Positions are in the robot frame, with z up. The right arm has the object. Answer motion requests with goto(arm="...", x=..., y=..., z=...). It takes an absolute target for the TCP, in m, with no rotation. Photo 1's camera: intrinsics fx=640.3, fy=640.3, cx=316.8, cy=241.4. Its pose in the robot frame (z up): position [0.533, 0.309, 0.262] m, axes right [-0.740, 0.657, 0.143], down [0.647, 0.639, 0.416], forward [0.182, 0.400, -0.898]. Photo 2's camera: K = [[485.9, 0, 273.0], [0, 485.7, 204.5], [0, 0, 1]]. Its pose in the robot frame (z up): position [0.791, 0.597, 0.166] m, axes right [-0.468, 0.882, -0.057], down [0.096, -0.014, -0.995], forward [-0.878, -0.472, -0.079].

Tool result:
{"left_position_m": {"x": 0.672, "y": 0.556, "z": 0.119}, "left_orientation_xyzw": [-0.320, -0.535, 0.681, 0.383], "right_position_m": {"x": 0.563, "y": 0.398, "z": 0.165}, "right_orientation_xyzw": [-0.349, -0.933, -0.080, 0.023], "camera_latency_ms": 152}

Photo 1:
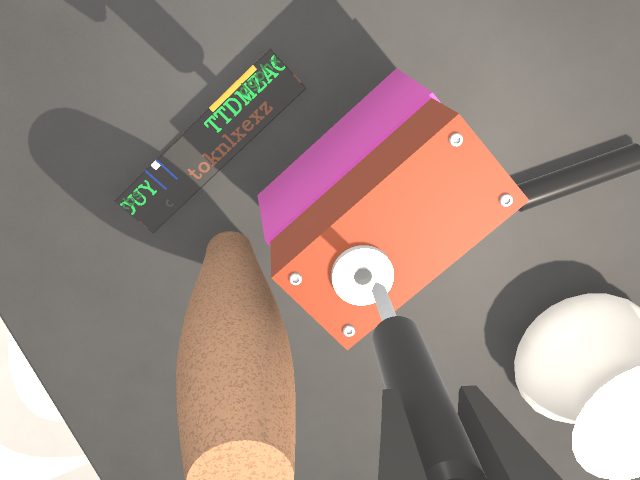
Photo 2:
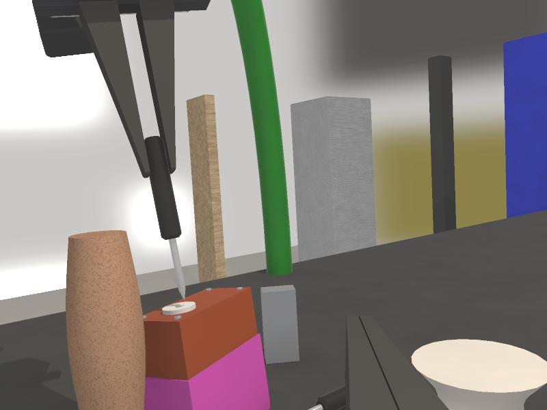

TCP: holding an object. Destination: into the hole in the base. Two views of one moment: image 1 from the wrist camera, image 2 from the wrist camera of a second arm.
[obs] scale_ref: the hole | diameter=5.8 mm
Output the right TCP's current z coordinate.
0.165
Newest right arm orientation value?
[-0.349, -0.933, -0.080, 0.023]
